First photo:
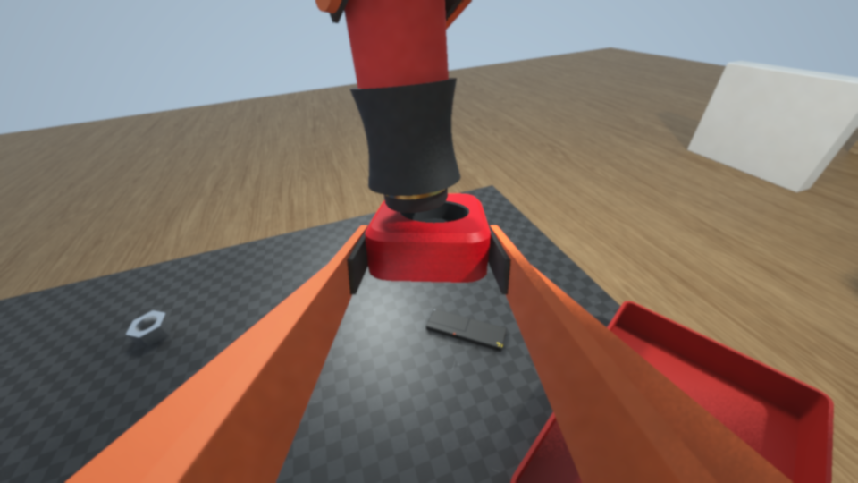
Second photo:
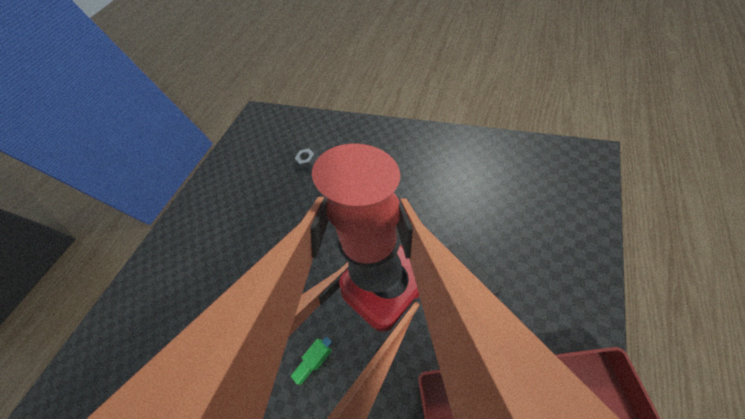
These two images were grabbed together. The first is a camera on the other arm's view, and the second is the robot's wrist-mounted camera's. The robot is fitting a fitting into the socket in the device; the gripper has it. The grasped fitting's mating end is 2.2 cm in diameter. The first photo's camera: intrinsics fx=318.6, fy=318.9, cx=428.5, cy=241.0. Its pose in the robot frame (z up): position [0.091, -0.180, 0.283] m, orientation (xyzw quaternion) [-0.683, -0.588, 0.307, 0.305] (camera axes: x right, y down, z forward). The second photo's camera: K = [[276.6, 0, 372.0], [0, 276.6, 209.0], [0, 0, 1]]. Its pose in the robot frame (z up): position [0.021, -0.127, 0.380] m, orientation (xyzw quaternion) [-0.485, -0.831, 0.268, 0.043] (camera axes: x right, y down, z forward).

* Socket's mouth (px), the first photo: (434, 210)
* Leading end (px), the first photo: (416, 200)
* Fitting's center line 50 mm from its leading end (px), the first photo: (397, 29)
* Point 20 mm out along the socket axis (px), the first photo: (435, 154)
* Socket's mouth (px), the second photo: (387, 278)
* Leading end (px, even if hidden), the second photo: (375, 271)
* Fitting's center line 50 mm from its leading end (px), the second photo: (365, 222)
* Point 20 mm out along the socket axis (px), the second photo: (389, 261)
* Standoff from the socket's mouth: 5 mm
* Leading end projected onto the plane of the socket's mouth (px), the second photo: (375, 275)
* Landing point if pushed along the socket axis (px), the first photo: (416, 213)
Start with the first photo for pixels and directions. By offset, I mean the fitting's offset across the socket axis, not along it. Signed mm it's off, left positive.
6 mm
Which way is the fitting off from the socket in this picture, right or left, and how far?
Left, 6 mm
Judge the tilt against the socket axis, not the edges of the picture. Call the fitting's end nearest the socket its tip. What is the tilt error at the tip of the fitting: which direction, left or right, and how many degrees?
Right, 5°
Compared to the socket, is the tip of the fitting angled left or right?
Right.
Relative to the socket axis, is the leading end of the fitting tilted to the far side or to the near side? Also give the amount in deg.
Far side, 4°
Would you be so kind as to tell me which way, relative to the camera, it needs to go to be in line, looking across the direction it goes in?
Away from the camera
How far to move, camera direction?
3 mm away from the camera.
